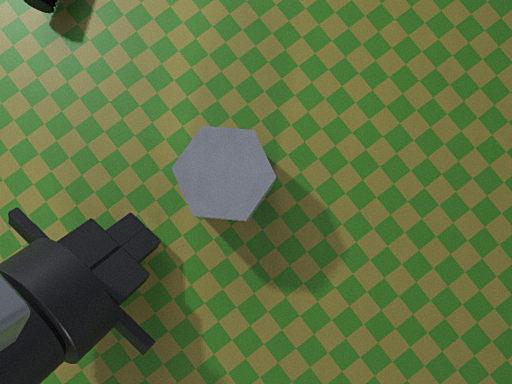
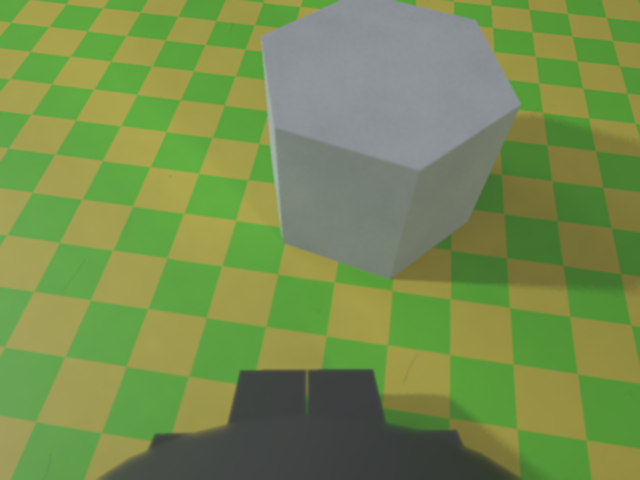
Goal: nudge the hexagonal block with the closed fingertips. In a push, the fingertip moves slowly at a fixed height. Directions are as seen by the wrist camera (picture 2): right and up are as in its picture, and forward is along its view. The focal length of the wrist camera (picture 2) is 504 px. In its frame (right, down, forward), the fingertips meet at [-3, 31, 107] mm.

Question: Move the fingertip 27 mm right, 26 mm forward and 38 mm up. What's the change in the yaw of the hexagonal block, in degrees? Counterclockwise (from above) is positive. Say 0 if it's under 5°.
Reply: 23

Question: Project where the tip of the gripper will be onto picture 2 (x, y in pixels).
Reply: [413, 213]

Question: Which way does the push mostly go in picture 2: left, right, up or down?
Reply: up

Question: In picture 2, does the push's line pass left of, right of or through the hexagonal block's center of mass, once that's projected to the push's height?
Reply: Right of it

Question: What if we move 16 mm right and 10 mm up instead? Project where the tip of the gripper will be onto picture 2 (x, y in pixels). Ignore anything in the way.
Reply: [384, 338]
